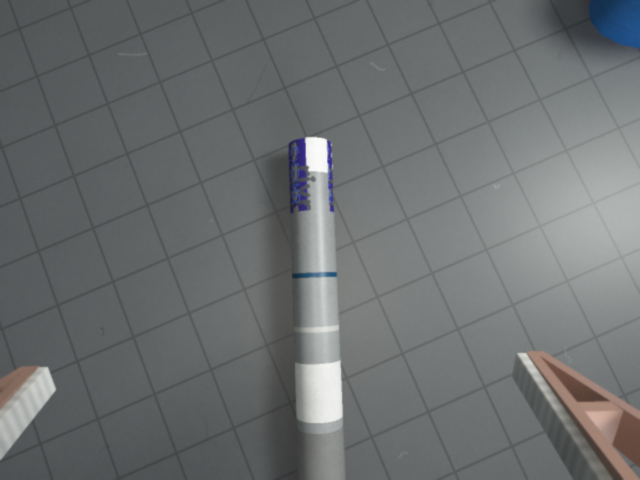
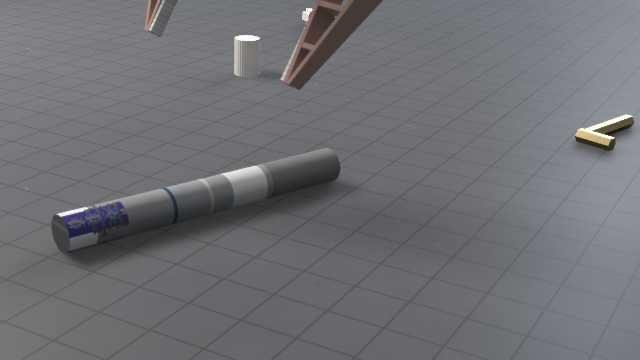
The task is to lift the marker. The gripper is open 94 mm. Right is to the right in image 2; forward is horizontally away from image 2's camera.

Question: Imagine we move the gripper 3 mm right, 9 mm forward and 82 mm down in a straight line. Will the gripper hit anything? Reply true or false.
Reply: true
